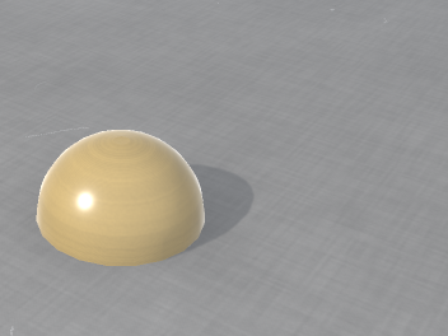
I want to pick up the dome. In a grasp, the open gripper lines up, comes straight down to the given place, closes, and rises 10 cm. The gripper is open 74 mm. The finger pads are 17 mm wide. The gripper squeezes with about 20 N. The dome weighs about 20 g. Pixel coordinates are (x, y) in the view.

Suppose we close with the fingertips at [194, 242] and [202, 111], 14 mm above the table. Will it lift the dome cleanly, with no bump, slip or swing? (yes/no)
no
